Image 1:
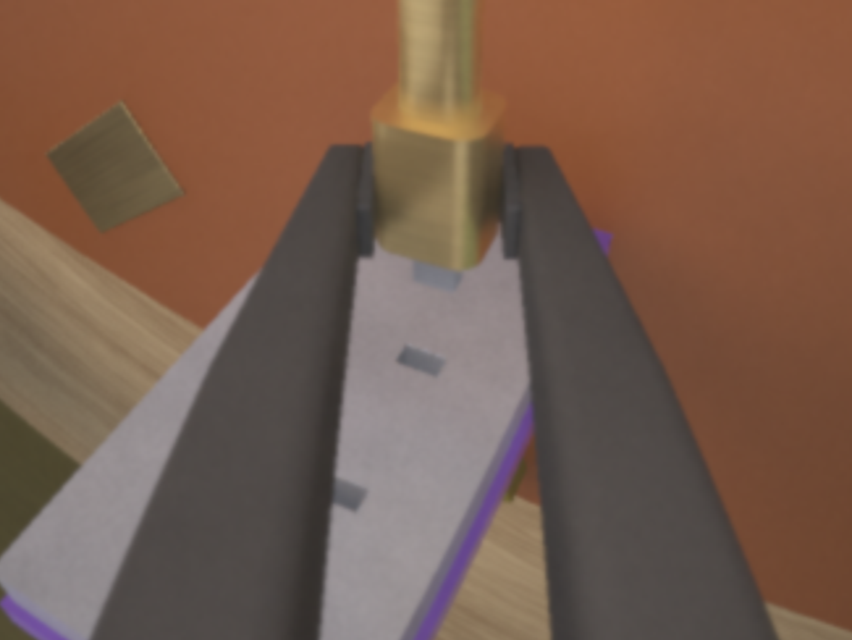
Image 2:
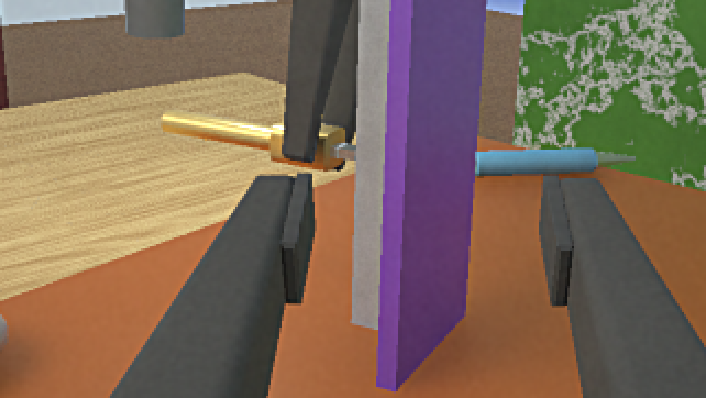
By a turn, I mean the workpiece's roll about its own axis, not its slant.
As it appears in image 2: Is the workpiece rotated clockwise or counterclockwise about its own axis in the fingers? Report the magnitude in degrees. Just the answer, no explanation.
Counterclockwise, 22 deg
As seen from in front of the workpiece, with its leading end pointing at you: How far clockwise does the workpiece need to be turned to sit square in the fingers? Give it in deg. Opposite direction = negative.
22
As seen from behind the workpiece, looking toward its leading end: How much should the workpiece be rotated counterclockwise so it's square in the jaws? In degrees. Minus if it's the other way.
22
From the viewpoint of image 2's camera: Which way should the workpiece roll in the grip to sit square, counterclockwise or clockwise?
Clockwise
